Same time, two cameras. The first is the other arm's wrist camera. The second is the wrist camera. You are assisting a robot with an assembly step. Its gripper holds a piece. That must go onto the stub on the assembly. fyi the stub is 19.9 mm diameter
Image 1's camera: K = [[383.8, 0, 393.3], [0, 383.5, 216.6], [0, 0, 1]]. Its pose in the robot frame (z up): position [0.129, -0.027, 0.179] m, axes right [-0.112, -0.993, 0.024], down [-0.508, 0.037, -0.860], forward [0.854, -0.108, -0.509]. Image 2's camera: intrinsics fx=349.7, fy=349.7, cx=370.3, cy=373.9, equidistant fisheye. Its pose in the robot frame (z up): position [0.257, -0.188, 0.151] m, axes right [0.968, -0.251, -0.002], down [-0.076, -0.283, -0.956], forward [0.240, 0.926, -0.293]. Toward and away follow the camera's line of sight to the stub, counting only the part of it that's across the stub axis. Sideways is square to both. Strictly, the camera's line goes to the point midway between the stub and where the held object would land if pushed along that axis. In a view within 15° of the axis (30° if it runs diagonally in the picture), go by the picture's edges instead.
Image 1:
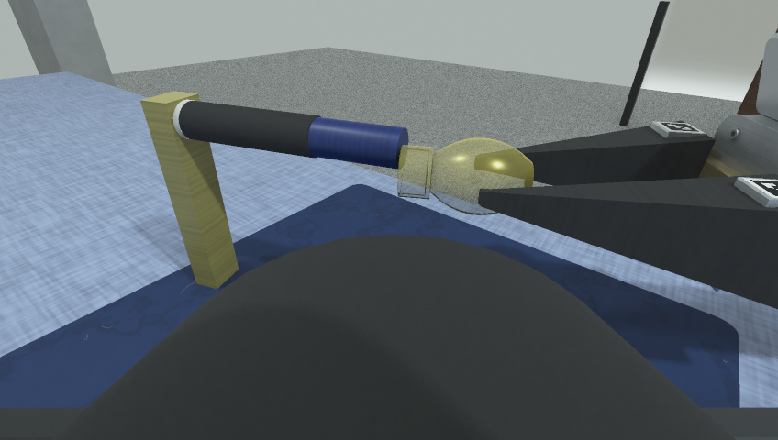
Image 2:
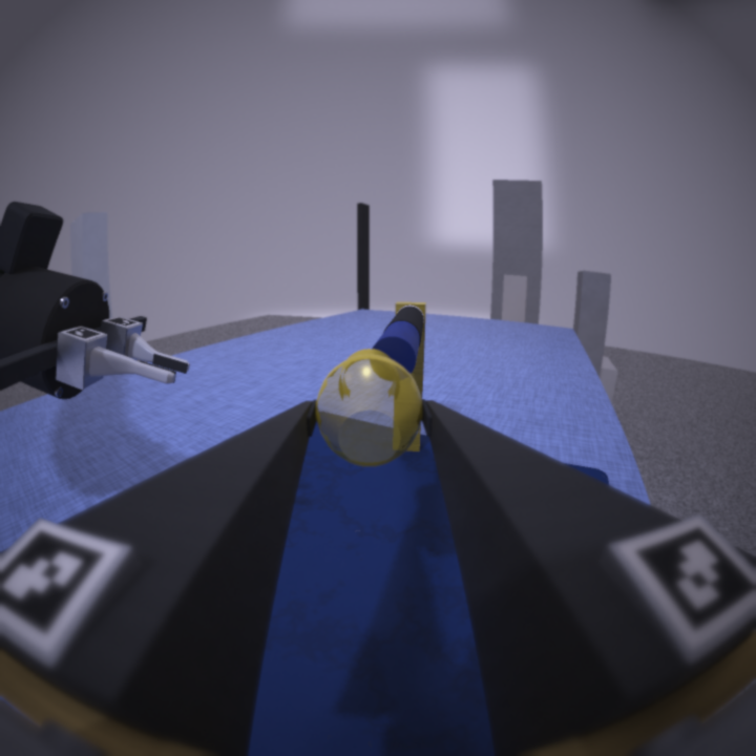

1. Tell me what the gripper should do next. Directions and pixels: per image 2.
Tilt the piece's back end 9° left and 5° away from the camera, pivoting on its leading end. Shift the piece 5.7 mm right and 10.7 mm towards the camera. Then push it straight on.
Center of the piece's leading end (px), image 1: (400, 171)
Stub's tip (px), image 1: (402, 148)
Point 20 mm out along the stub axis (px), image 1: (444, 154)
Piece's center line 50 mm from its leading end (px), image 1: (511, 179)
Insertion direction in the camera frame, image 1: [-0.95, -0.18, 0.25]
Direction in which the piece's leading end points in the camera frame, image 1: [-0.99, -0.09, 0.11]
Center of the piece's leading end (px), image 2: (369, 375)
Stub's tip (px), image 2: (392, 359)
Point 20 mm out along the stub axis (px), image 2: (386, 372)
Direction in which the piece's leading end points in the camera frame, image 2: [-0.01, -0.29, 0.96]
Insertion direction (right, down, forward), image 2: [0.17, -0.29, 0.94]
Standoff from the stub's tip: 2.2 mm
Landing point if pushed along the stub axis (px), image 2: (369, 374)
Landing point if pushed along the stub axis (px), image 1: (396, 170)
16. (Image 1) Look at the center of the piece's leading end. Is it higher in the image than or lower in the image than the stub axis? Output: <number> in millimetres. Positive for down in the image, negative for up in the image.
10.4
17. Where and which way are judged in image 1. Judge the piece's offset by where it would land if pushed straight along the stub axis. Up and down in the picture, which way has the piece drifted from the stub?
Down
